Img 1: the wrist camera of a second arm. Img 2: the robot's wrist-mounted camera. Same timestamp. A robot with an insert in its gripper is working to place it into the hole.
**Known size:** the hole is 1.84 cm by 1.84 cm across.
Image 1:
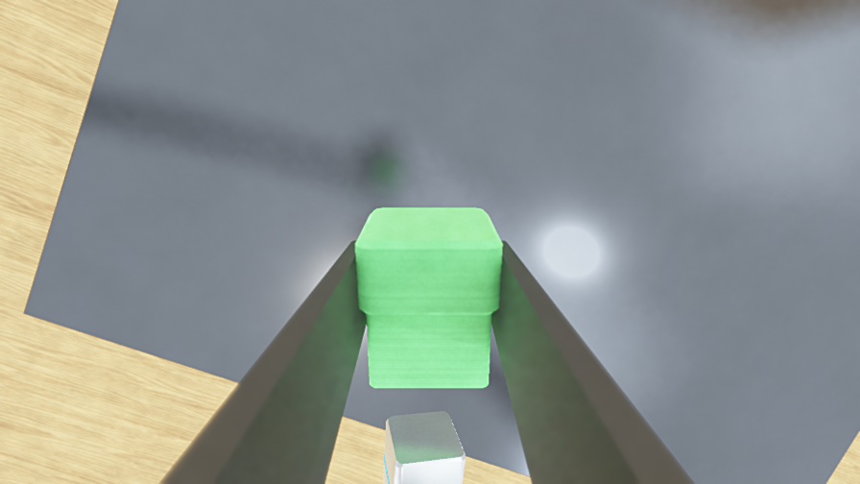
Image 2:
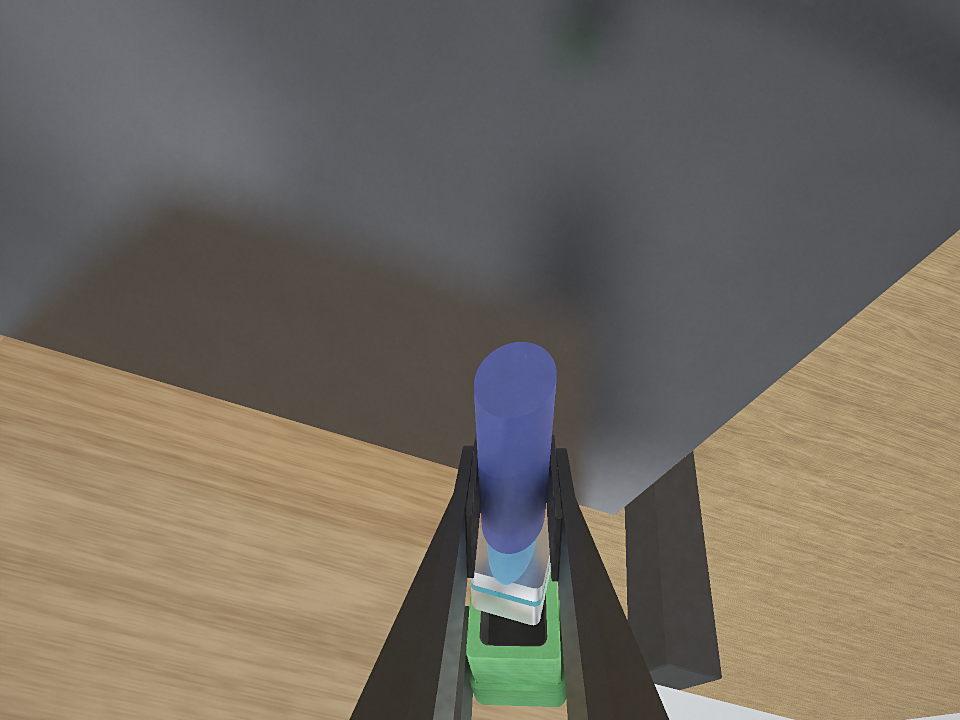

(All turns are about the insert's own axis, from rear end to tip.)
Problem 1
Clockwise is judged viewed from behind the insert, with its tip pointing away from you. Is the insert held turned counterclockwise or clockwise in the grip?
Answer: Clockwise

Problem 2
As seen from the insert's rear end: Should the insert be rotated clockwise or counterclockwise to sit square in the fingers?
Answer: Counterclockwise

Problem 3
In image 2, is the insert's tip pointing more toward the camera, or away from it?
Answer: Away
